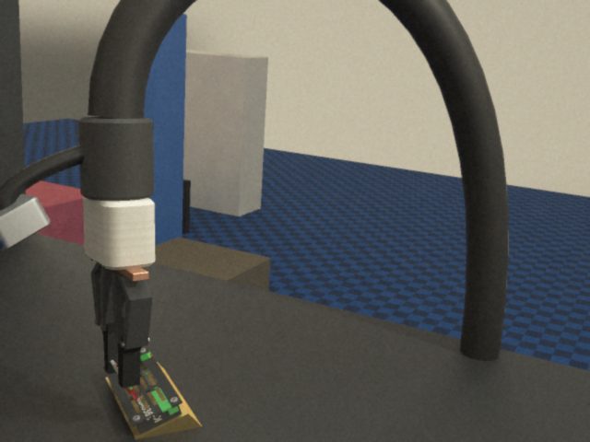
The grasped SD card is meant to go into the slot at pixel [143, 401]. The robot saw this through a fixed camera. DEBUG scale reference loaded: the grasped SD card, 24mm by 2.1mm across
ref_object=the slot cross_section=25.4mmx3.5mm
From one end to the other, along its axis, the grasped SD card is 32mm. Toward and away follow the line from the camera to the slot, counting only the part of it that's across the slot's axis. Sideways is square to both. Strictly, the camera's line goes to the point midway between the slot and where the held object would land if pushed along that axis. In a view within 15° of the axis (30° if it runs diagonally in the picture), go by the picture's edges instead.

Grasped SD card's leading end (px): (132, 395)
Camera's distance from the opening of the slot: 64.6 cm
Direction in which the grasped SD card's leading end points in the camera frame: [0.33, 0.87, 0.37]
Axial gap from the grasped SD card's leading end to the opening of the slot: 10.2 mm
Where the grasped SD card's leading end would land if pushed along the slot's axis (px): (135, 404)
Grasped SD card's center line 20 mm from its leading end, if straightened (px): (124, 375)
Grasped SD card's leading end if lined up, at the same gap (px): (140, 391)
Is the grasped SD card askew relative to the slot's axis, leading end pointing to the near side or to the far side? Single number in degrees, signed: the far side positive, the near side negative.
-2.5
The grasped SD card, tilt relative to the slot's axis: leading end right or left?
Right
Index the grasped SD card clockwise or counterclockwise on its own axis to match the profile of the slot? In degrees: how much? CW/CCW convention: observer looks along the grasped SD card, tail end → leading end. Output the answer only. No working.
7.8° clockwise
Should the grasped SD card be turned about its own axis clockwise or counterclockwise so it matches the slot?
Clockwise
